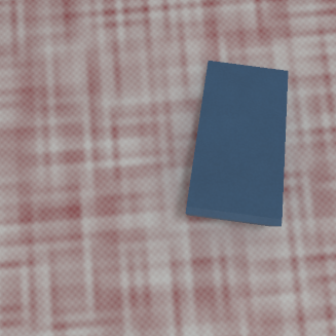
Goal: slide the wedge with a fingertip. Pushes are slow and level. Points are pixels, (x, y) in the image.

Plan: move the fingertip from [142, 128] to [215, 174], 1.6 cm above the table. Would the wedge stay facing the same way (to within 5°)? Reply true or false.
false
